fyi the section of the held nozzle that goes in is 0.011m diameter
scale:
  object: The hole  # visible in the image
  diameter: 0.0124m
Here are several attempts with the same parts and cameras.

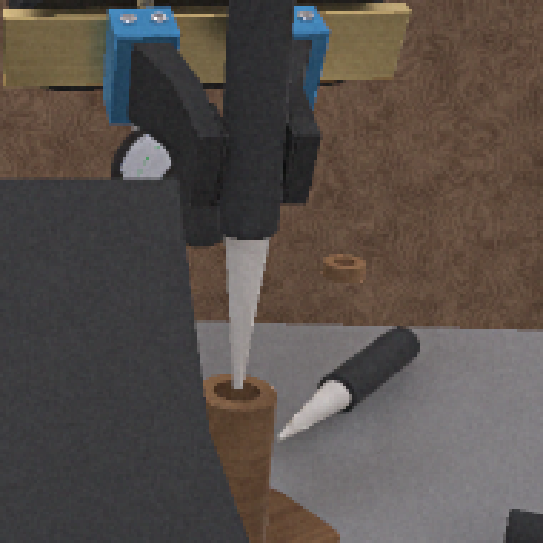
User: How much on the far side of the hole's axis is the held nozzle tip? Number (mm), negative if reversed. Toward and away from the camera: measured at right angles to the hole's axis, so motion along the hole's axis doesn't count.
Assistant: -11.2

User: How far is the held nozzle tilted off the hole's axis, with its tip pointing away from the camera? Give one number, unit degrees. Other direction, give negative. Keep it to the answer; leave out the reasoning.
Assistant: -1.4
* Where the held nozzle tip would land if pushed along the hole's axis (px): (236, 410)
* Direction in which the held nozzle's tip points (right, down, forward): [0.01, 0.94, 0.34]

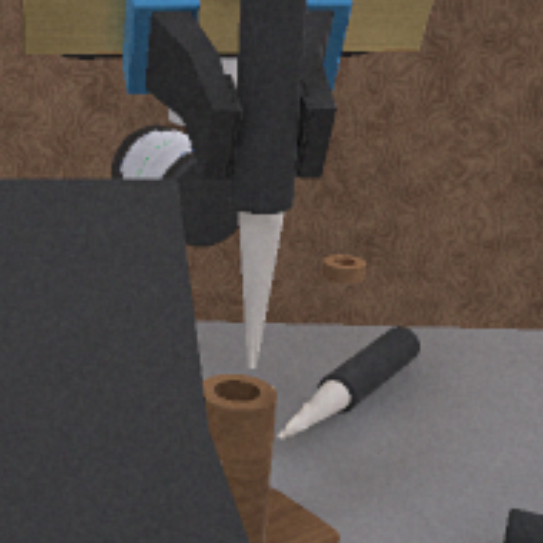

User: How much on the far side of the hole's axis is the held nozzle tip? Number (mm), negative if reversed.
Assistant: -11.5

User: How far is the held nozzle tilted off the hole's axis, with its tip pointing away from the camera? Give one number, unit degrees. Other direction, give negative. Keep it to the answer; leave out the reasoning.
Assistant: -2.8
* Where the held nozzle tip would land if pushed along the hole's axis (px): (248, 411)
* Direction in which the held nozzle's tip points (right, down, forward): [0.01, 0.95, 0.31]

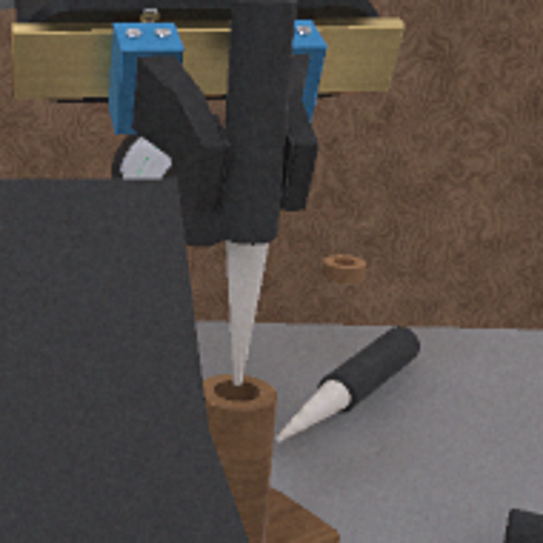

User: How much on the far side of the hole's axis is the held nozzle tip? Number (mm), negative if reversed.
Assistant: 0.0

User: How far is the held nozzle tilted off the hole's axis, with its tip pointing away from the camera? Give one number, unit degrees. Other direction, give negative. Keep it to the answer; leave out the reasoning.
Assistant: 0.0
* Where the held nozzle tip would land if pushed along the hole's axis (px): (237, 390)
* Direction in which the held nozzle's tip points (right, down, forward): [0.01, 0.93, 0.36]

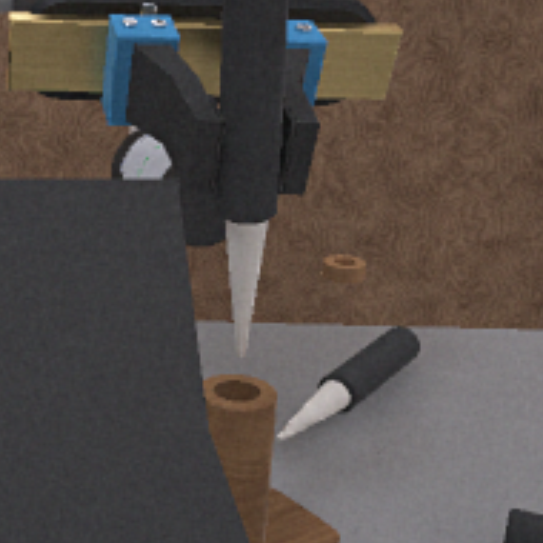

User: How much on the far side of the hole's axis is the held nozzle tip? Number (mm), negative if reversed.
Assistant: 3.5

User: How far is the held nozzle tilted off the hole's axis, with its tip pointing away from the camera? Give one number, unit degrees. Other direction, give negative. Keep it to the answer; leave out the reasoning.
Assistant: 6.6
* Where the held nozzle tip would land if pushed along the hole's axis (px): (238, 385)
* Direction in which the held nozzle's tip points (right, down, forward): [0.05, 0.89, 0.46]

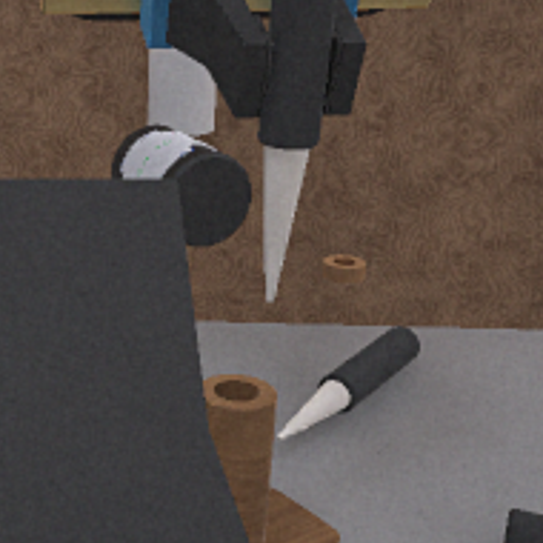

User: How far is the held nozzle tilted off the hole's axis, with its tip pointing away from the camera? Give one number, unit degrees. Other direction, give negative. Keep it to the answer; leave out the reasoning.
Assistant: -0.4
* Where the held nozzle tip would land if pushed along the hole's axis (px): (262, 390)
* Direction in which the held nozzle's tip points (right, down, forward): [-0.03, 0.93, 0.36]

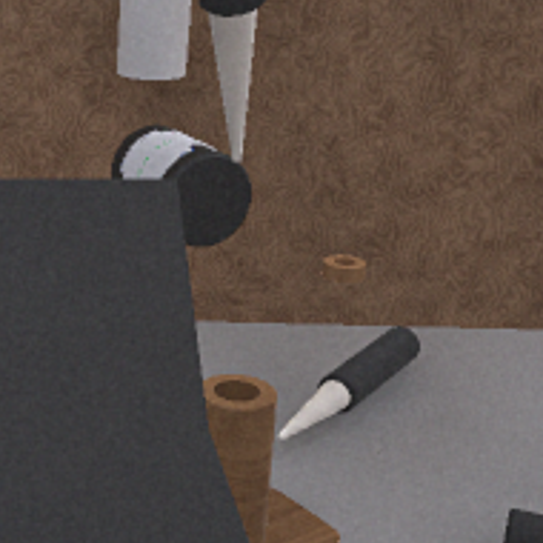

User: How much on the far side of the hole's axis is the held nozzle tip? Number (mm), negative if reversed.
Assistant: -1.1

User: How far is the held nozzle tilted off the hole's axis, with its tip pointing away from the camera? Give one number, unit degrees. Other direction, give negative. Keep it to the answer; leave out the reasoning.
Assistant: 20.1
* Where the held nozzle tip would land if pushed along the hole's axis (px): (222, 391)
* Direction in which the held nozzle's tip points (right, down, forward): [0.15, 0.76, 0.64]
